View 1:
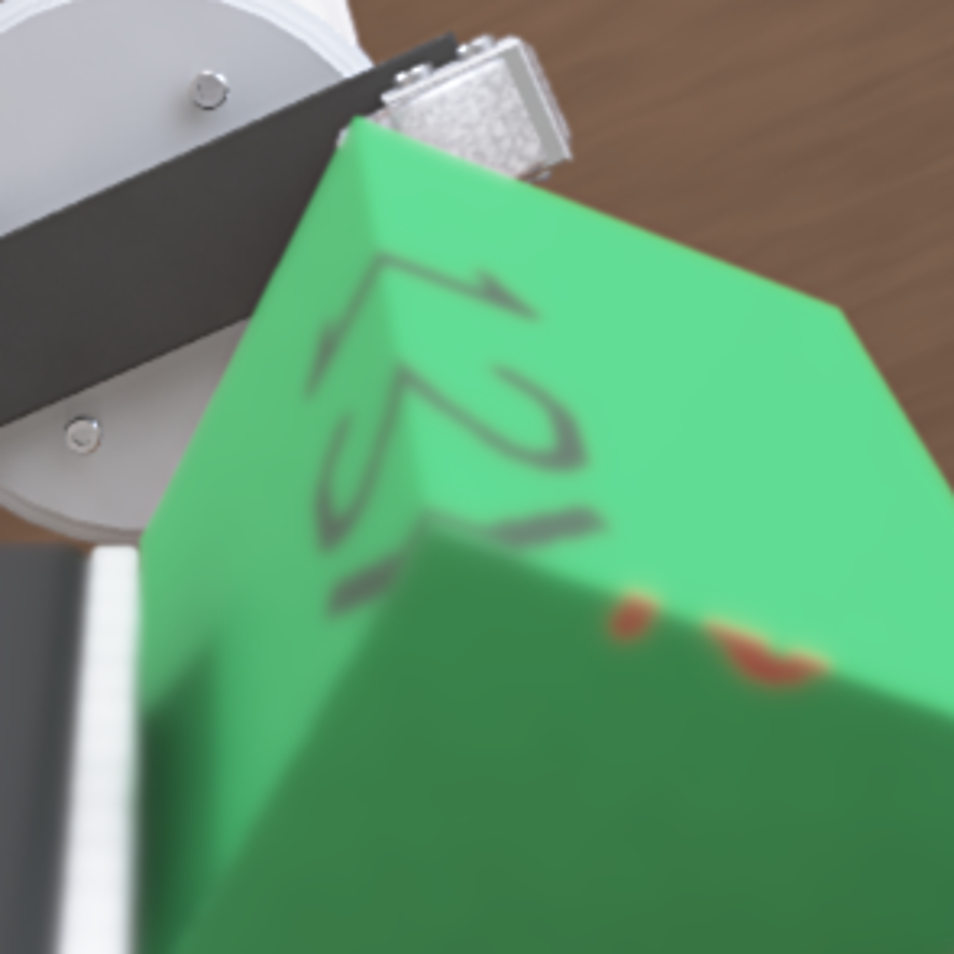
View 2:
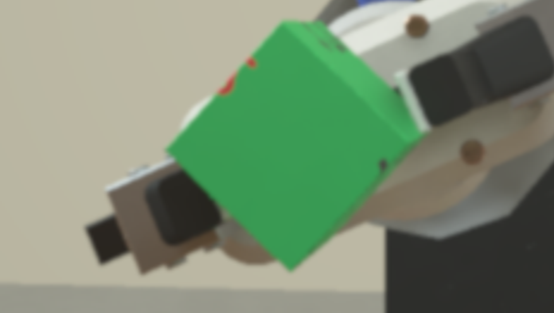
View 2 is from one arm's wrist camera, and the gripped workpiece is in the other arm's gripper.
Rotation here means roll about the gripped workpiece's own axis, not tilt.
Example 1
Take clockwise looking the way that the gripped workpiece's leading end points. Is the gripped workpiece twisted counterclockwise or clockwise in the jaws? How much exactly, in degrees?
23° clockwise
